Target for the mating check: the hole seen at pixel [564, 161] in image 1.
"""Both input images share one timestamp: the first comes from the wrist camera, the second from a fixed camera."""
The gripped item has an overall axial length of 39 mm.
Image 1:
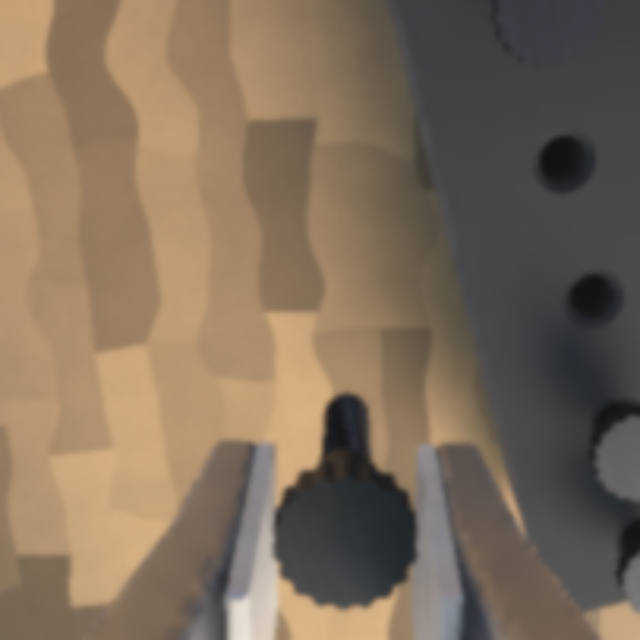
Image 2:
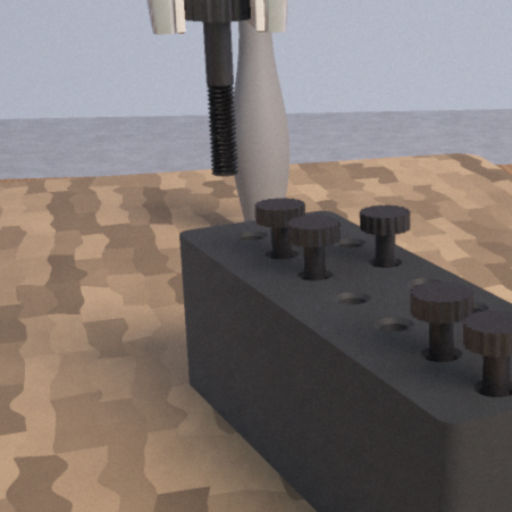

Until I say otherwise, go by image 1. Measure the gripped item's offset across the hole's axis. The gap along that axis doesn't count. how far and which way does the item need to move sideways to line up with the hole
33.1 mm right
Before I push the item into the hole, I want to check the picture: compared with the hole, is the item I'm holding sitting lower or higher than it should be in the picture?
lower
